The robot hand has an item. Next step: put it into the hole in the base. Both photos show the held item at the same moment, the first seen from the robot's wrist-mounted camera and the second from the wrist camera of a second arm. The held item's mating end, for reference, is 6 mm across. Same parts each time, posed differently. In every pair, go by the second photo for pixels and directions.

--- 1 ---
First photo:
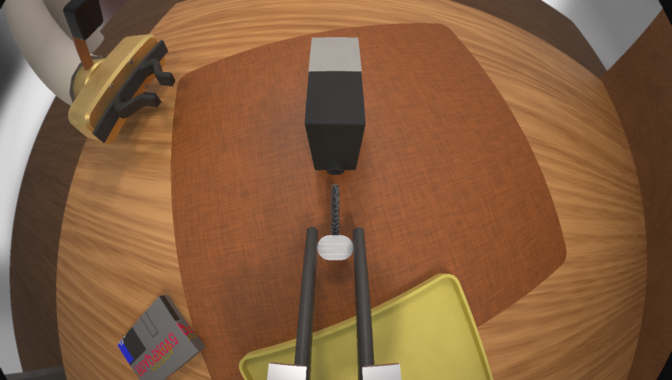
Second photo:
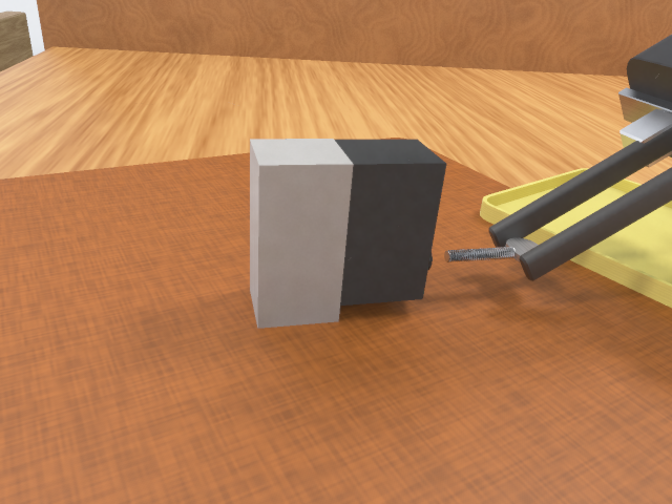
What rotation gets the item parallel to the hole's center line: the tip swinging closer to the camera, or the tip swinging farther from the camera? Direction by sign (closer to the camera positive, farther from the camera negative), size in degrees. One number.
0
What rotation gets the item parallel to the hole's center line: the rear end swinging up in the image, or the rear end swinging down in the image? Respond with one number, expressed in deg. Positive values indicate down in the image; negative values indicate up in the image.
0
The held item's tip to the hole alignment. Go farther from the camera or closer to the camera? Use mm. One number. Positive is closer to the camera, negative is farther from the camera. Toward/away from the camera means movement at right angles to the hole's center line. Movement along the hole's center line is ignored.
0.0
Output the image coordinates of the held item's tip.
(446, 256)
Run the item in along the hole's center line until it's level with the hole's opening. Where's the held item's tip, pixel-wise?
(427, 257)

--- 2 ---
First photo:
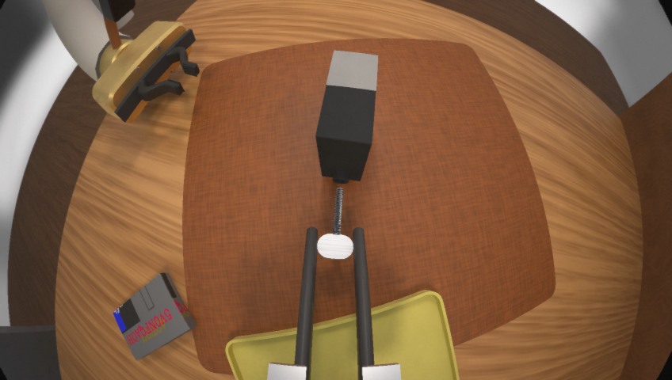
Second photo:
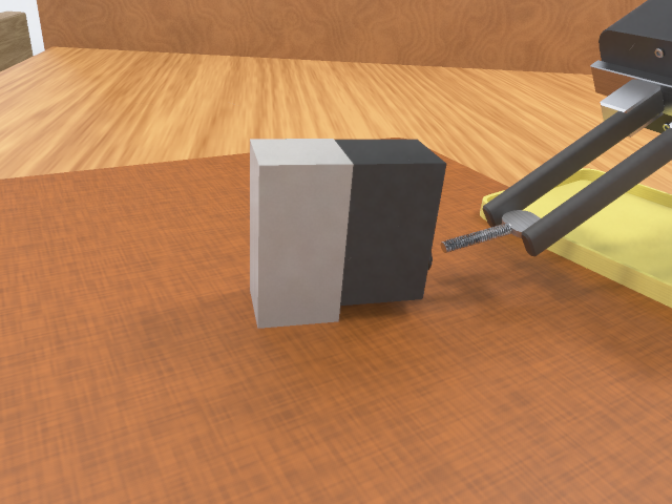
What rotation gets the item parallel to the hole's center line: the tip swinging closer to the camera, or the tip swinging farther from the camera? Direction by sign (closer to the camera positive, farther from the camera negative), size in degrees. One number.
3
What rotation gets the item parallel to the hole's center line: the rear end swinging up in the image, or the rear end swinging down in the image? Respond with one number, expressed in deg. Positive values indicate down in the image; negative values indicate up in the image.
12
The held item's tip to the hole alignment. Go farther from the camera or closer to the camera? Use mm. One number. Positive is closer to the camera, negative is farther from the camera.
-1.6
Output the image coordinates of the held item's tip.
(443, 247)
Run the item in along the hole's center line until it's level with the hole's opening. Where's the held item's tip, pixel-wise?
(428, 248)

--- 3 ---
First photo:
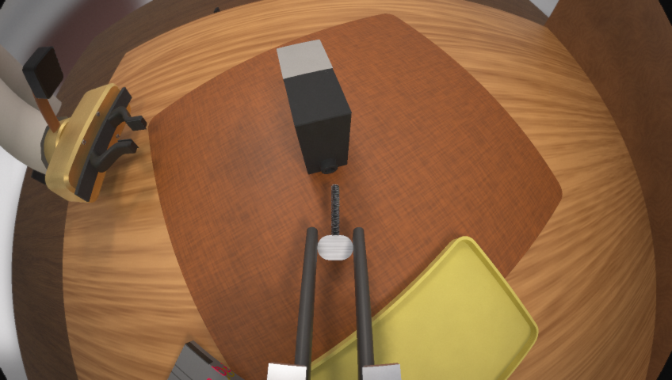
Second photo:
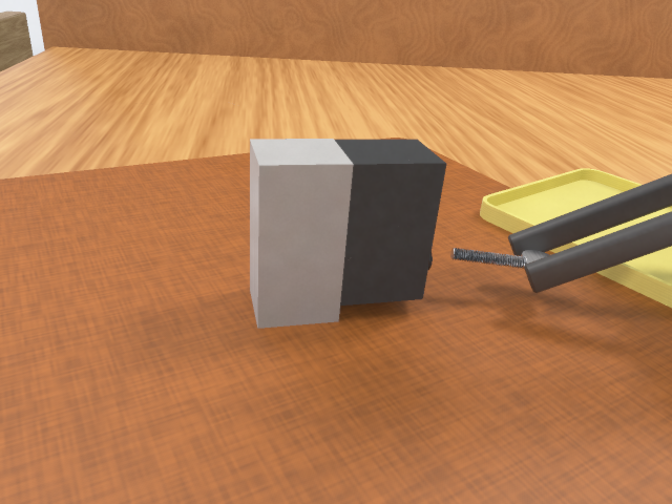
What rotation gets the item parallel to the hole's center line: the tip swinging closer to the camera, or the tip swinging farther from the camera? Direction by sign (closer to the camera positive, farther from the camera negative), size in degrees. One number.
12
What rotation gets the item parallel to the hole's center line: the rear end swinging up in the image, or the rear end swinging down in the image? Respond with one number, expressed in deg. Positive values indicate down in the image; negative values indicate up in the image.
-10
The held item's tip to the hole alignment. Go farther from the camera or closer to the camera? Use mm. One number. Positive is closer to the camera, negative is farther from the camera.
-0.1
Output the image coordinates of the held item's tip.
(452, 253)
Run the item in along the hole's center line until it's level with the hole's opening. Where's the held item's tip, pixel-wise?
(427, 254)

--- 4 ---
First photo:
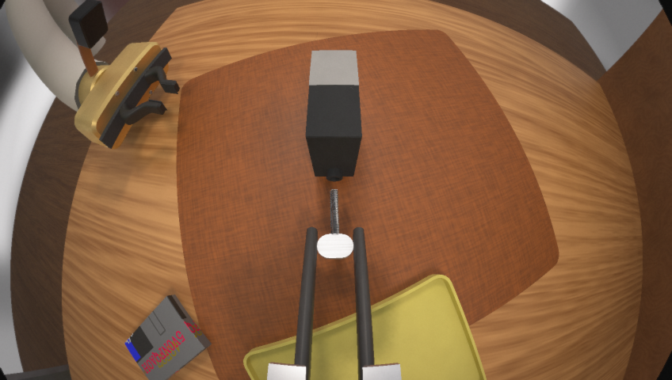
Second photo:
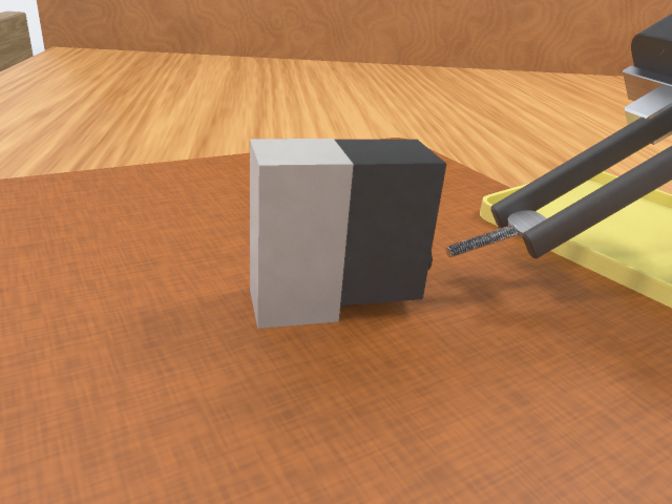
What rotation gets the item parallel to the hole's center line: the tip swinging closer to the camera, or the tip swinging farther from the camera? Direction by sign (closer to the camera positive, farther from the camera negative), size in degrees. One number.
7
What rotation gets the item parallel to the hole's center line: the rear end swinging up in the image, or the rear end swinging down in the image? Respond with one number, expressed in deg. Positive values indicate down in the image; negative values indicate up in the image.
15
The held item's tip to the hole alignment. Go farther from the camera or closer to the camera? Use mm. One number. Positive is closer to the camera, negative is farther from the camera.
-1.4
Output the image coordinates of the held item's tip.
(448, 252)
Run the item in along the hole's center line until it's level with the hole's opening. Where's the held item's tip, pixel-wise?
(428, 253)

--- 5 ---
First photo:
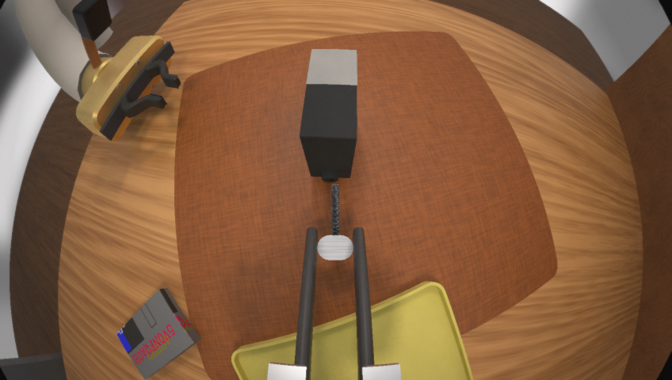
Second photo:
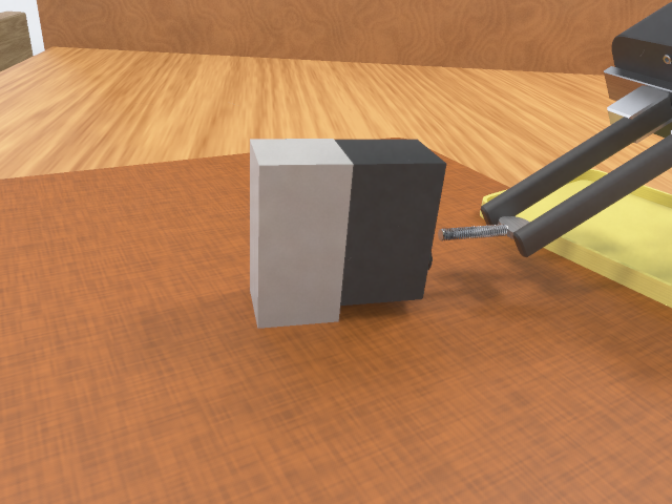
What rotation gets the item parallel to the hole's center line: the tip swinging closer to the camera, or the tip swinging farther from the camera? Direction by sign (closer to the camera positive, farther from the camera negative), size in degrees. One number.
-2
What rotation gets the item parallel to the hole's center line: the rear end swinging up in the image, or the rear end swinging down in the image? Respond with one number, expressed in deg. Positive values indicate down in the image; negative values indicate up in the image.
1
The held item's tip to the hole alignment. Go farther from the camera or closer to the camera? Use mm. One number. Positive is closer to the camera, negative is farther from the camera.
-0.6
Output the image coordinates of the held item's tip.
(440, 234)
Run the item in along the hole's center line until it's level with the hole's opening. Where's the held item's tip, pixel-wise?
(426, 235)

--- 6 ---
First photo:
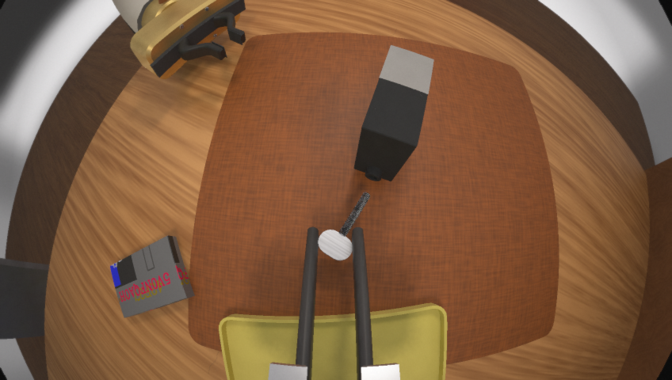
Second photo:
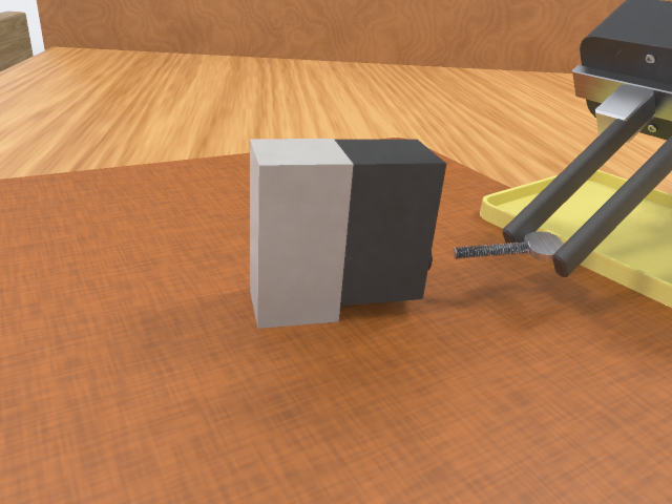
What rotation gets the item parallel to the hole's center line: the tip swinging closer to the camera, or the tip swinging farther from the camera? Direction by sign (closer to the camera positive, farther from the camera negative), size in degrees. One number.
15
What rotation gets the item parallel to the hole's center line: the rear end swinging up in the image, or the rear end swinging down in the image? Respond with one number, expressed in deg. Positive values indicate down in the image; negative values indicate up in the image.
1
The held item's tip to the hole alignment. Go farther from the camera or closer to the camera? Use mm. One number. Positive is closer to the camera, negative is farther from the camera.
-0.7
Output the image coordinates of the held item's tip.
(454, 253)
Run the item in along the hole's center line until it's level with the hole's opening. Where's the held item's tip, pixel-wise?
(427, 254)
